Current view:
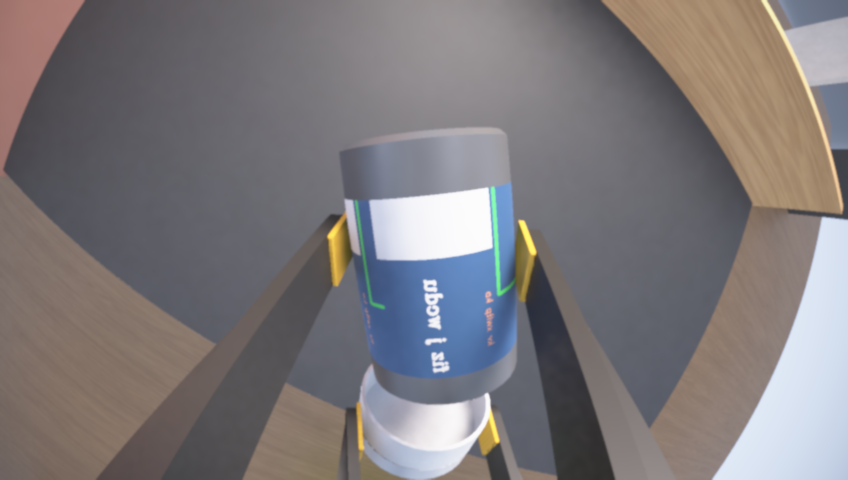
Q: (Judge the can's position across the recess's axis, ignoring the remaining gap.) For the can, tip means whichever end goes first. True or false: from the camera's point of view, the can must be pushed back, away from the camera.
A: True
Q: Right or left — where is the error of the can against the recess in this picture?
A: Right
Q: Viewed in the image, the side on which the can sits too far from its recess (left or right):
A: Right
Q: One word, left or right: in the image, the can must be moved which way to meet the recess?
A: left
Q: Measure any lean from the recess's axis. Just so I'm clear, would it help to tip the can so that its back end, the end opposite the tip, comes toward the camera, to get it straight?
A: Yes
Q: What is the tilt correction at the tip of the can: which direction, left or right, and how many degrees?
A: Left, 21°
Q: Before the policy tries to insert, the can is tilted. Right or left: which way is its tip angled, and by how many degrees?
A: Right, 21 degrees
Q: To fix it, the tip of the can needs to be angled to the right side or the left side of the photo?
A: It needs to be angled to the left side.
